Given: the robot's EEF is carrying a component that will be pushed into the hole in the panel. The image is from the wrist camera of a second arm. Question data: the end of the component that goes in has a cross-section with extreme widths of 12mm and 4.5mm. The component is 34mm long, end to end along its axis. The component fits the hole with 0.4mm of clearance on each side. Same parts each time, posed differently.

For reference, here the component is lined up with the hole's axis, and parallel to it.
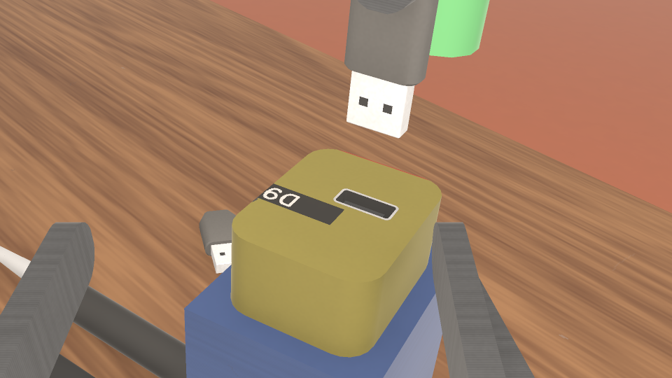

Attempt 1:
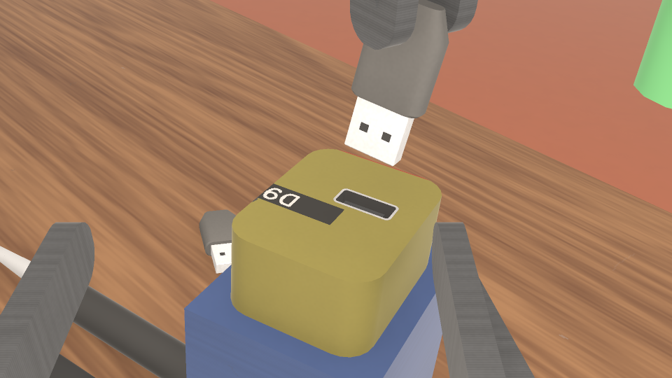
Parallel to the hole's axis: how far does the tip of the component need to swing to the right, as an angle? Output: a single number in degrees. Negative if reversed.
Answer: 8.2

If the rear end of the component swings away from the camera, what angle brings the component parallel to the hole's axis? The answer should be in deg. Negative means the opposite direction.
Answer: -3.9

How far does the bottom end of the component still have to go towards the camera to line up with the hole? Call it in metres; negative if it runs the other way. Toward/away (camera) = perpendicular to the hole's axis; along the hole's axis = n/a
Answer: 0.0037
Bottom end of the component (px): (372, 152)
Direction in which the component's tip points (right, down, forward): [-0.24, 0.84, 0.48]

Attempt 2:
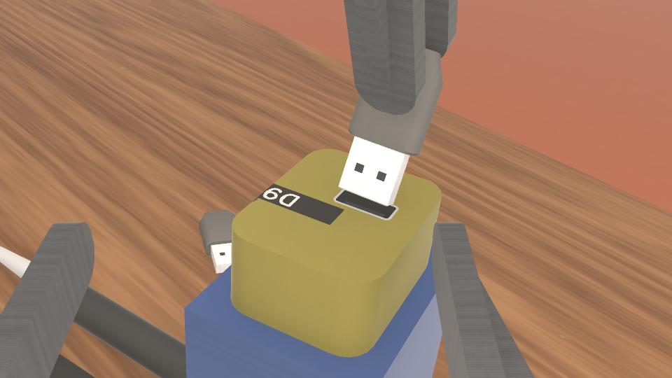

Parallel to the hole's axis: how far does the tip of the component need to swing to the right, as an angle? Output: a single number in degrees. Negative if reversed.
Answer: 10.5

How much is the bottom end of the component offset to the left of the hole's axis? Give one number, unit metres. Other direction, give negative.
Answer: 0.0003

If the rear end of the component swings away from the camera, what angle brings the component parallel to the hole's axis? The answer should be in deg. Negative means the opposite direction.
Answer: -23.1

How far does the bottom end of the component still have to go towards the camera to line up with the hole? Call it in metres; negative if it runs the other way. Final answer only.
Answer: 0.0001

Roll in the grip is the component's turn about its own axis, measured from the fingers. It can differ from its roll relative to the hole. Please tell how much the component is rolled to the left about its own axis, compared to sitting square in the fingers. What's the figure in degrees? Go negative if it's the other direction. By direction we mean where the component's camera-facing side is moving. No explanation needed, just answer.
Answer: 2.0
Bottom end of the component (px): (365, 196)
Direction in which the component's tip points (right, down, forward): [-0.30, 0.94, 0.17]

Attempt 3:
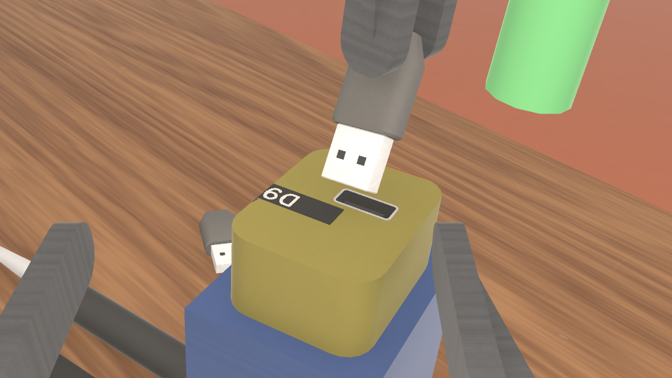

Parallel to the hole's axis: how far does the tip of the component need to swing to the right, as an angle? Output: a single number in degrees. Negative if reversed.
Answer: 10.2

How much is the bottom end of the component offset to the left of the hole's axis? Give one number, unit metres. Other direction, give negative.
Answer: 0.0042

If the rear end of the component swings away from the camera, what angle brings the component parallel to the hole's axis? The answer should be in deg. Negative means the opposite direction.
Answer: -31.7

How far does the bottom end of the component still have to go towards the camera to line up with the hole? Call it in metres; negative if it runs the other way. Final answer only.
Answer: -0.0038

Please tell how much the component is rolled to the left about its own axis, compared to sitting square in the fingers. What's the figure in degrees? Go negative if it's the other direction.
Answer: -1.8
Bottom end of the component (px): (348, 185)
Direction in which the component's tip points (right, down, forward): [-0.30, 0.95, 0.02]

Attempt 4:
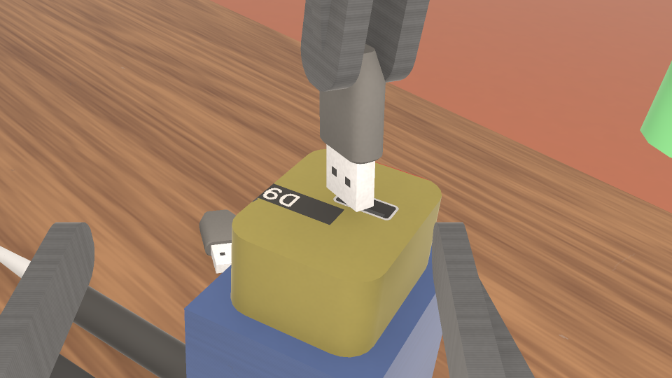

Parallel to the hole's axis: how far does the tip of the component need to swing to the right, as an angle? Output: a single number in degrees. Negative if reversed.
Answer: -5.2

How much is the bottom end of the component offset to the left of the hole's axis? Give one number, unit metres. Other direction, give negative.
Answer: 0.0037

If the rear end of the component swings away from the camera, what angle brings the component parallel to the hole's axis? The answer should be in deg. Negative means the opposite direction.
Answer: -1.9

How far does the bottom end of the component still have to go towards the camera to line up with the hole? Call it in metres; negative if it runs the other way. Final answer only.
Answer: -0.0031

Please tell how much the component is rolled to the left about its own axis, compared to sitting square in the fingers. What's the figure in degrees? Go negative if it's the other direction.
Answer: 0.3
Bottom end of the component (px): (349, 197)
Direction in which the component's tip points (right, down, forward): [0.00, 0.86, 0.51]

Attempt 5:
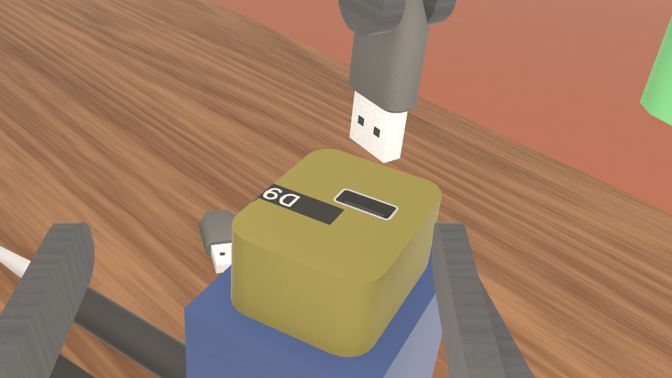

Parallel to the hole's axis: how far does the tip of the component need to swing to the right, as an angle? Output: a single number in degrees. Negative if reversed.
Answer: 0.0

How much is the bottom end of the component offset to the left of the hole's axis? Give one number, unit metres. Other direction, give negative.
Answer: -0.0001

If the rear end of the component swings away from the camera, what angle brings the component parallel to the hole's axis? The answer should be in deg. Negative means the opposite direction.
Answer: 0.0

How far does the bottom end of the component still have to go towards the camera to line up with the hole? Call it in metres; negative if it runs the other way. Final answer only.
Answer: -0.0001
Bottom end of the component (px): (374, 148)
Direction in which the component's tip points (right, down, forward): [-0.09, 0.84, 0.54]

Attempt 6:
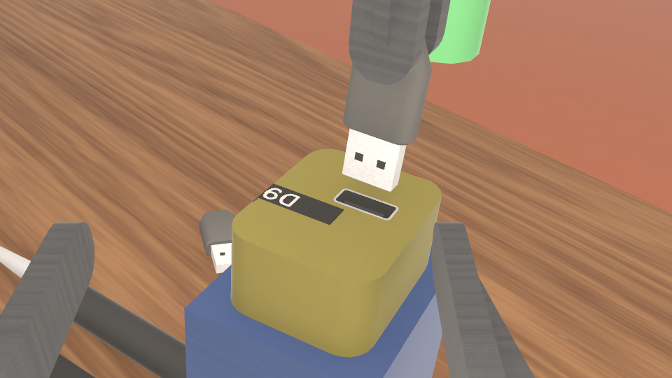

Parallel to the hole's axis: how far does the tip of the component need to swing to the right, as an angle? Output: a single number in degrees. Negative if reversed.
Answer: 2.7

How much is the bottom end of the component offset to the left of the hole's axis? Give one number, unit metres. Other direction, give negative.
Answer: -0.0001

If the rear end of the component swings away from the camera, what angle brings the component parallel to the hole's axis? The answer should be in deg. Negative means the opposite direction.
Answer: -3.4

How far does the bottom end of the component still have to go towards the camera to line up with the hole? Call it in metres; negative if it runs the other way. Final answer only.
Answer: 0.0044

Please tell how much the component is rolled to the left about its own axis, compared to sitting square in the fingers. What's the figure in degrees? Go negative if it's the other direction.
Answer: 0.1
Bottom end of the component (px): (369, 179)
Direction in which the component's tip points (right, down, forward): [-0.14, 0.86, 0.49]

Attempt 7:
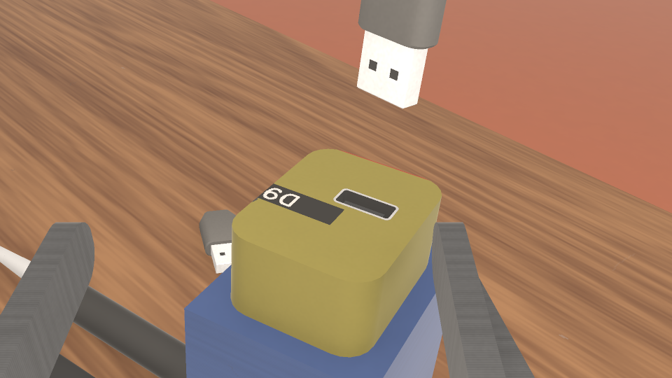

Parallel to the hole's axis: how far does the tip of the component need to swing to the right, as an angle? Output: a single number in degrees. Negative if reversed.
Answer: 1.5

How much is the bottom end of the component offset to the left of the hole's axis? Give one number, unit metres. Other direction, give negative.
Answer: -0.0011

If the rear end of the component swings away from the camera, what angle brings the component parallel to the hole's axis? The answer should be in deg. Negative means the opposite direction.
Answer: -3.5

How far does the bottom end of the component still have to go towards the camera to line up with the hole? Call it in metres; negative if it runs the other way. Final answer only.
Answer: -0.0047
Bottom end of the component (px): (386, 96)
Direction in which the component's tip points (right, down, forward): [-0.12, 0.86, 0.49]
